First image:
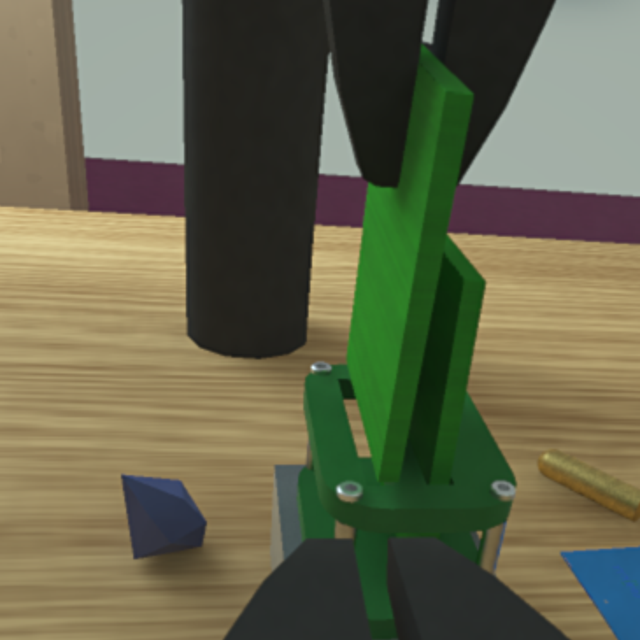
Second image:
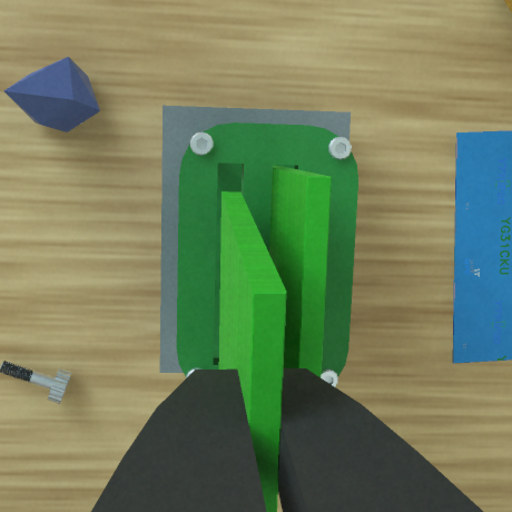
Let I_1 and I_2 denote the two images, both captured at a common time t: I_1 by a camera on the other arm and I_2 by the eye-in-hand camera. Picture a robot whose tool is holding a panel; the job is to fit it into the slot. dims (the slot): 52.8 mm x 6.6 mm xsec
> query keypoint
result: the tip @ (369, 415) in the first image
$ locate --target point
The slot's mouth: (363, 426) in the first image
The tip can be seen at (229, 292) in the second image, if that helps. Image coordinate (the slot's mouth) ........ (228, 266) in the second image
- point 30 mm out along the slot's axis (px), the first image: (375, 314)
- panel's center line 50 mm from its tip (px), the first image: (400, 215)
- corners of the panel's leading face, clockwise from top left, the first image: (345, 359), (362, 360), (398, 483), (377, 483)
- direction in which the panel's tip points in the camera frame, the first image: [-0.12, 0.80, 0.59]
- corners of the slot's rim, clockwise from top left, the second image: (217, 162), (244, 163), (237, 365), (212, 365)
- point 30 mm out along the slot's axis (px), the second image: (235, 289)
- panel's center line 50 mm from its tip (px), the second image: (246, 374)
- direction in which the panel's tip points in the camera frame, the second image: [-0.08, -0.28, 0.96]
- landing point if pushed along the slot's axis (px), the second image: (227, 287)
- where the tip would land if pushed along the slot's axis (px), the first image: (366, 437)
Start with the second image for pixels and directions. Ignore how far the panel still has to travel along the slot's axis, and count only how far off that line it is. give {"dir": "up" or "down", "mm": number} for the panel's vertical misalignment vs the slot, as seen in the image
{"dir": "down", "mm": 5.4}
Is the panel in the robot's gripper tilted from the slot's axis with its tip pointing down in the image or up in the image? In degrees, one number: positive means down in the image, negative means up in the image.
-6.2
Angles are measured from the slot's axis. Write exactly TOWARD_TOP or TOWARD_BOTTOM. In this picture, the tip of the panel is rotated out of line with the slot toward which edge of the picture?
TOWARD_TOP
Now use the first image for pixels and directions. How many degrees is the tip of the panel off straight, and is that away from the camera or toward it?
5.9°, away from the camera
